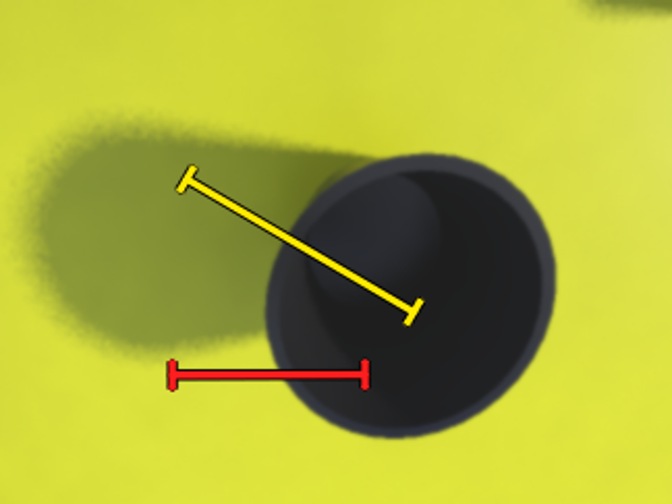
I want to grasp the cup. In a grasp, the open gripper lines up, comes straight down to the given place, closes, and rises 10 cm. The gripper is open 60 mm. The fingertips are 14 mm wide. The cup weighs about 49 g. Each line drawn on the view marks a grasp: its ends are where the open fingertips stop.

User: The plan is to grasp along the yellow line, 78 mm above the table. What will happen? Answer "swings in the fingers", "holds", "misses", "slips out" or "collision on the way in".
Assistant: misses
